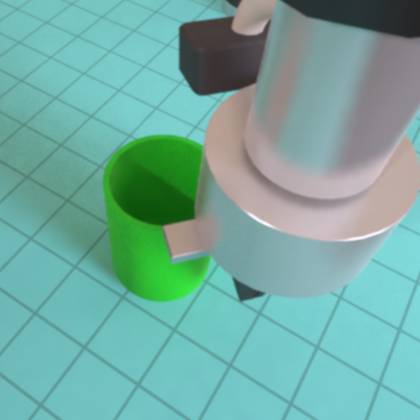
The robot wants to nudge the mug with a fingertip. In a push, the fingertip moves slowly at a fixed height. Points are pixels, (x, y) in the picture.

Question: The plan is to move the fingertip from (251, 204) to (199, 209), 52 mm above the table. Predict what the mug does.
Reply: It slides along with almost no turn.
